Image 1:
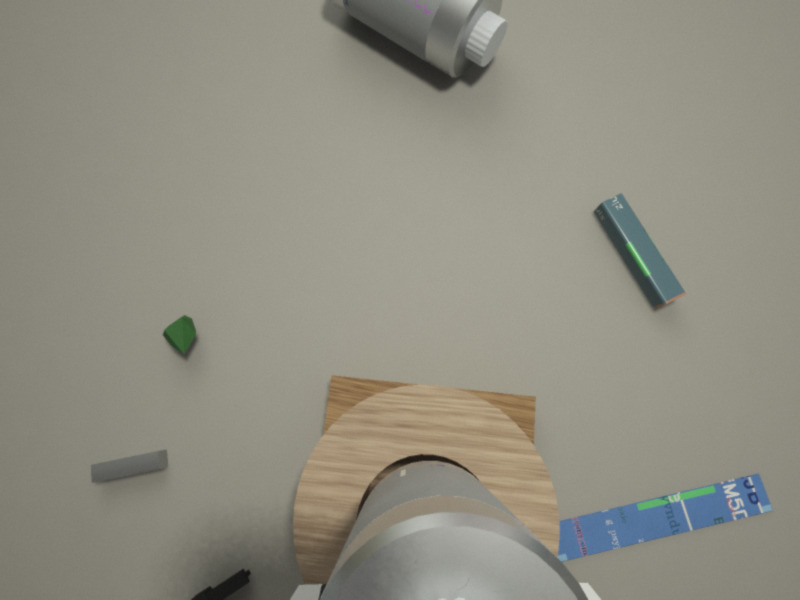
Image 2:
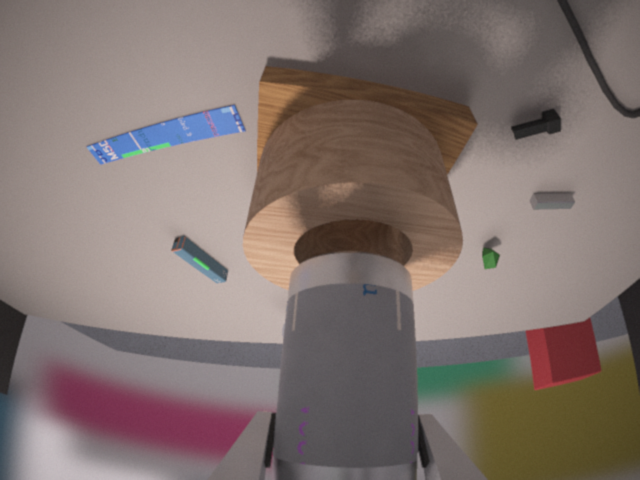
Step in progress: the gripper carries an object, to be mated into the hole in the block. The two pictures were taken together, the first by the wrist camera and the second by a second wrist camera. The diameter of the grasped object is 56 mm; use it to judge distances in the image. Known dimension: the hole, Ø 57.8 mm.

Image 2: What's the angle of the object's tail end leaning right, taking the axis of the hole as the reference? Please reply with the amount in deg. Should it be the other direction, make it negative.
-1
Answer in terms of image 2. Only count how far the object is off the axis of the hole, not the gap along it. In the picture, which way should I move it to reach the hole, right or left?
right
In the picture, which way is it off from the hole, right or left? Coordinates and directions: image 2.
left
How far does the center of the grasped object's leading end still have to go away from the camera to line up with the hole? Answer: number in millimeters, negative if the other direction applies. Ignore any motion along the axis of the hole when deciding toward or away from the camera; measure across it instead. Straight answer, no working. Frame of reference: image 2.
0.3
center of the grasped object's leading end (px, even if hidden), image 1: (430, 537)
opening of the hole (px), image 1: (426, 528)
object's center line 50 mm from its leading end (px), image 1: (439, 585)
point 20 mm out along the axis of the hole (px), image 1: (427, 542)
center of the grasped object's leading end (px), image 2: (350, 279)
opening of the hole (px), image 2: (353, 255)
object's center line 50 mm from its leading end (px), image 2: (348, 389)
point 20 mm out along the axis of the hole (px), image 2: (353, 293)
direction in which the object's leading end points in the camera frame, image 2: [0.06, -0.84, 0.54]
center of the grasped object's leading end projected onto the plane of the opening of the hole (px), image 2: (350, 254)
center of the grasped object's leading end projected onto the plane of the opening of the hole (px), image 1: (429, 528)
